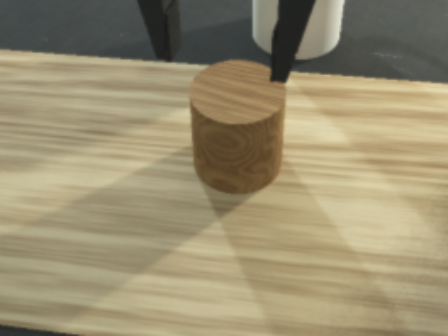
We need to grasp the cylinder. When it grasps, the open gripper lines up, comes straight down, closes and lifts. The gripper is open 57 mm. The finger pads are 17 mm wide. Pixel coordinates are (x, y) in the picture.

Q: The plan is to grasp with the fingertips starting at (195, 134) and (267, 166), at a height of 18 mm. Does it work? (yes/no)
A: no
